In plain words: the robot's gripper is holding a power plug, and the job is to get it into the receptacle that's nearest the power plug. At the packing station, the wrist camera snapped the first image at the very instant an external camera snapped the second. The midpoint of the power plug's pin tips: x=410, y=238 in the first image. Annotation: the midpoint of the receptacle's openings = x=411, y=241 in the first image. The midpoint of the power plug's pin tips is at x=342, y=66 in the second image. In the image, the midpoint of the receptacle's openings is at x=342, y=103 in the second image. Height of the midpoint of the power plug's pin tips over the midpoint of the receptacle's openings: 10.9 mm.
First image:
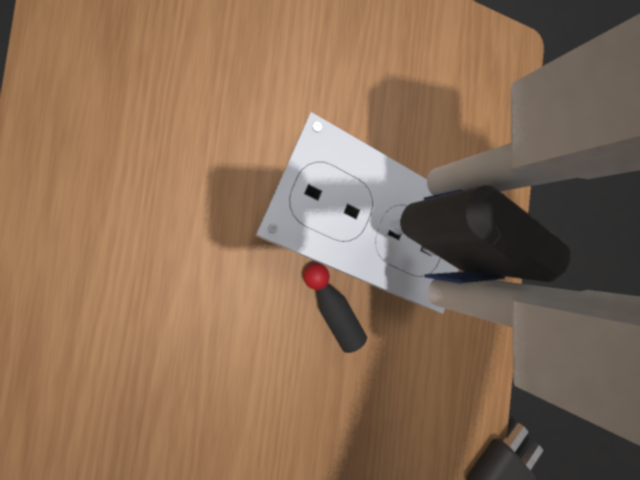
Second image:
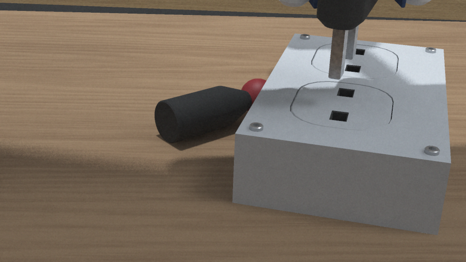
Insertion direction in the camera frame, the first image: [-0.27, 0.00, 0.96]
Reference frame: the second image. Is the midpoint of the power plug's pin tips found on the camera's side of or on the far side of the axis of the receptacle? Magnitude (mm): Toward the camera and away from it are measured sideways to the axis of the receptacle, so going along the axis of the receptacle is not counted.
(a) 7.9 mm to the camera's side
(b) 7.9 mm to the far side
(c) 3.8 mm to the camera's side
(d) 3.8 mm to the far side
b
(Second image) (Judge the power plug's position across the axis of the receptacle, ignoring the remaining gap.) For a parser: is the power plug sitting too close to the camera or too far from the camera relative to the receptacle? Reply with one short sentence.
It is too far from the camera.
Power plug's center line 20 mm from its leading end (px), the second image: x=348, y=10
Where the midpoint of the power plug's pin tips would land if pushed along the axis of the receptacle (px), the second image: x=339, y=95
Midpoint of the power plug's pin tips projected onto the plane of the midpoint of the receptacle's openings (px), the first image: x=398, y=238
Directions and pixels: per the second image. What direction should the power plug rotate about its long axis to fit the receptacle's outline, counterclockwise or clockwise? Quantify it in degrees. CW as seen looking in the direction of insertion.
Counterclockwise, 5°
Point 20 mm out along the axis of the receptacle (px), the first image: x=437, y=240
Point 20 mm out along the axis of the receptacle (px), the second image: x=348, y=48
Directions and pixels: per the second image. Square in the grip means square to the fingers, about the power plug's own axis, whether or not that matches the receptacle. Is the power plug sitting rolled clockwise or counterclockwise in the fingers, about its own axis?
Clockwise
